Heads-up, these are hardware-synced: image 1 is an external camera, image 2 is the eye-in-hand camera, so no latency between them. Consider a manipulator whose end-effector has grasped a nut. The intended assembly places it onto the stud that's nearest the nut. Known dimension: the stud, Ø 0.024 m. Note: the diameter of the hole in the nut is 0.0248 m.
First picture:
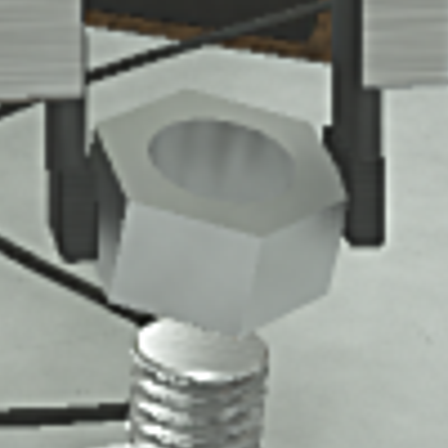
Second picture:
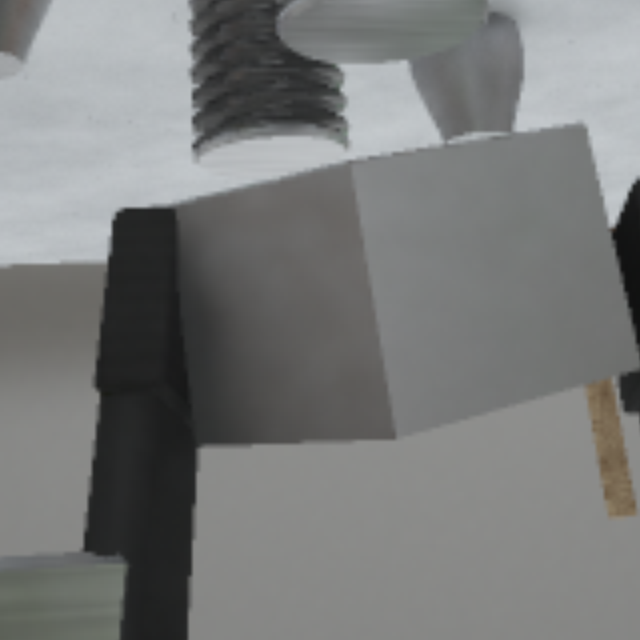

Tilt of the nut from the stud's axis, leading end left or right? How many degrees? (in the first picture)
left, 6.1°
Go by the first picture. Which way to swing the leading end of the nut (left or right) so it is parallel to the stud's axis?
right
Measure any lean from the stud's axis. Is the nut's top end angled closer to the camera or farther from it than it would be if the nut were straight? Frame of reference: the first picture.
It's angled closer to the camera.
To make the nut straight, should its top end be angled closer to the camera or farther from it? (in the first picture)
It should be angled farther from the camera.
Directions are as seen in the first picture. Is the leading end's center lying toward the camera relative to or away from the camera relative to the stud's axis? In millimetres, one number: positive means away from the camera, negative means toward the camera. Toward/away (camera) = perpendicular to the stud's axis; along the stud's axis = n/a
1
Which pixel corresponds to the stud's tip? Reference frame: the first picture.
(202, 344)
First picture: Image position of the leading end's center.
(202, 259)
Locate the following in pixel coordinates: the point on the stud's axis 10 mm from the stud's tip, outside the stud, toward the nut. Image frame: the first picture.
(206, 291)
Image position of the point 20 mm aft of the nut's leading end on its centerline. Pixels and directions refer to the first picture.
(222, 162)
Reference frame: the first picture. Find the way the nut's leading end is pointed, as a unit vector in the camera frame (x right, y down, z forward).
[-0.23, 0.83, 0.51]
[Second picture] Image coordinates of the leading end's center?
(391, 166)
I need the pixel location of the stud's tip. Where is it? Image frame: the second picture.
(384, 28)
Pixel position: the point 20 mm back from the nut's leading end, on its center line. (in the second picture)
(428, 380)
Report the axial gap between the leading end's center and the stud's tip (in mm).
15 mm
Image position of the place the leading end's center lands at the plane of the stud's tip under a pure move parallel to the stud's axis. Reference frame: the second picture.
(375, 24)
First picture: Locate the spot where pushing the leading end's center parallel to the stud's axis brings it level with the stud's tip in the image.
(195, 340)
